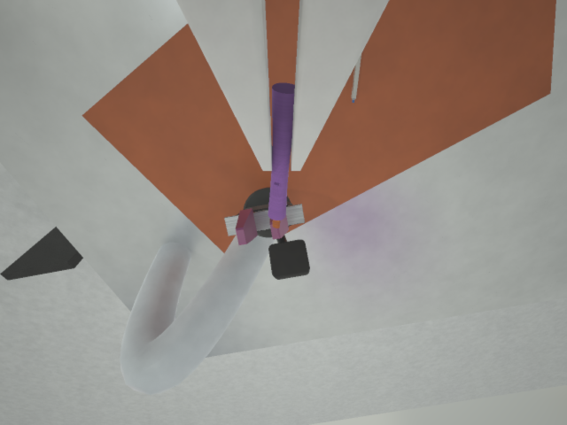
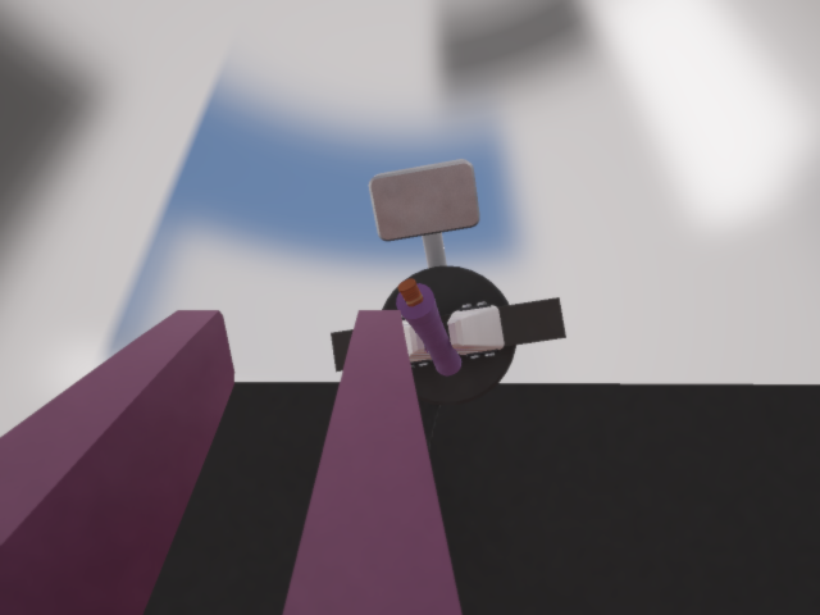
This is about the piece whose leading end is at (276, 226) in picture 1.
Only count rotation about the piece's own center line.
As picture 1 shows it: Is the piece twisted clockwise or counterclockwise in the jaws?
clockwise
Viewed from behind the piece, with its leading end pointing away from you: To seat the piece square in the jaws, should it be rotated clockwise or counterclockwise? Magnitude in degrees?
17° counterclockwise
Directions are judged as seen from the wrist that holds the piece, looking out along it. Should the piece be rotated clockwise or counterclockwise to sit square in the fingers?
counterclockwise
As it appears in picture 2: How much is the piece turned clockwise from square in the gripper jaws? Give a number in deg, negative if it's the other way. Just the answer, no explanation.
-17
